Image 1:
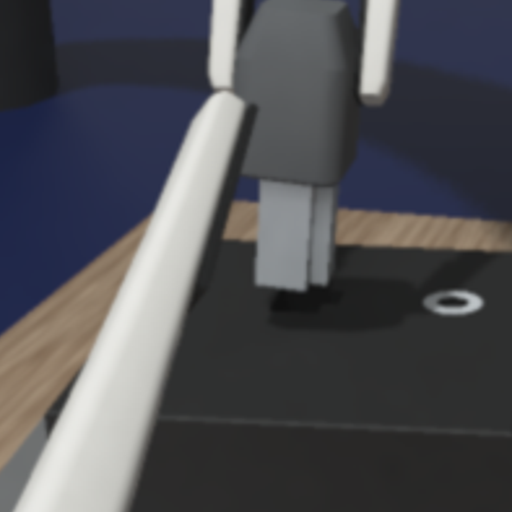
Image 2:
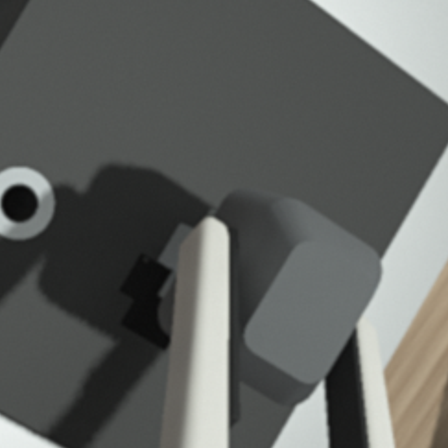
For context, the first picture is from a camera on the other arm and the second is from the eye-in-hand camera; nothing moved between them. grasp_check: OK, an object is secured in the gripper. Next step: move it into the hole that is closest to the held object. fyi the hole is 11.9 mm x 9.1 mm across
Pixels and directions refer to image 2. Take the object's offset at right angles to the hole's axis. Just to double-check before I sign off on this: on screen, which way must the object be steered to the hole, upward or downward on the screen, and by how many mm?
Downward, 5 mm
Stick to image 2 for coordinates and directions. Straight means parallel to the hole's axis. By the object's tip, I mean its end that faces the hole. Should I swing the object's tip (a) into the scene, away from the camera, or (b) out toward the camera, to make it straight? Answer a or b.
b
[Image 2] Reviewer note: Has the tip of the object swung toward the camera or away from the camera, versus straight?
The tip has swung 6° away from the camera.
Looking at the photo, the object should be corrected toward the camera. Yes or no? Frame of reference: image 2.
Yes
